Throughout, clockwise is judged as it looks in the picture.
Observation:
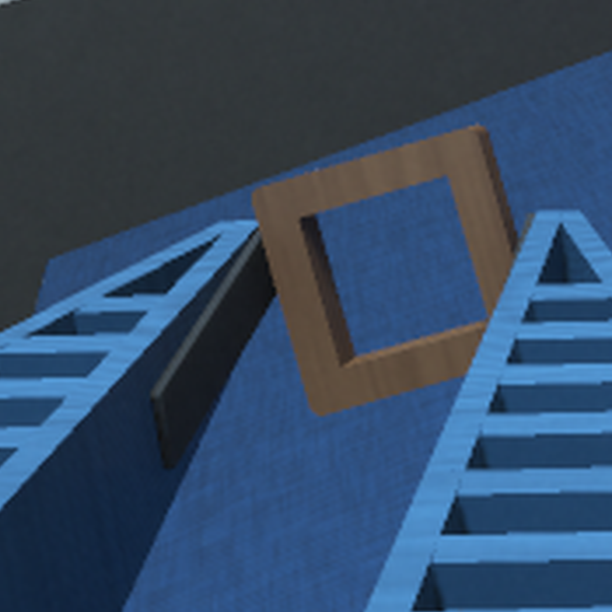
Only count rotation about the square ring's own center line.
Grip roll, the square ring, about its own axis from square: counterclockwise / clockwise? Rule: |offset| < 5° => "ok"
Counterclockwise
